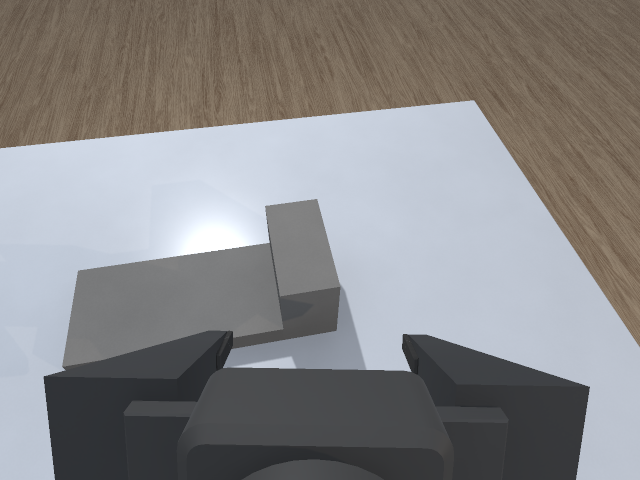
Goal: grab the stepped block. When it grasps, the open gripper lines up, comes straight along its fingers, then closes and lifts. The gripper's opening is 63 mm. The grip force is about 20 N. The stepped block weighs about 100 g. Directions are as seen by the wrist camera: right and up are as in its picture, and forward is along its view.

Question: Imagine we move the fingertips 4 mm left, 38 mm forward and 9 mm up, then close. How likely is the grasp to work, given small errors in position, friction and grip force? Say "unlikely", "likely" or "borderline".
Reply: borderline

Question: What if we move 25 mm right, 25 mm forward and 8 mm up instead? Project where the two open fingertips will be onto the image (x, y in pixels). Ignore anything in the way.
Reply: [301, 305] and [448, 308]

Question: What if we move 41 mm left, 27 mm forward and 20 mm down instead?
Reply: [150, 371] and [296, 373]

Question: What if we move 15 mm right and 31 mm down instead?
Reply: [274, 421] and [443, 424]

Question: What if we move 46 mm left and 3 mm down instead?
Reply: [110, 344] and [279, 347]

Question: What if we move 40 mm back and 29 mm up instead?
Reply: [206, 267] and [427, 272]

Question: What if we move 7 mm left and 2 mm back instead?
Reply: [212, 339] and [383, 342]

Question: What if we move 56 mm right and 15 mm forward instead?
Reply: [377, 329] and [532, 332]
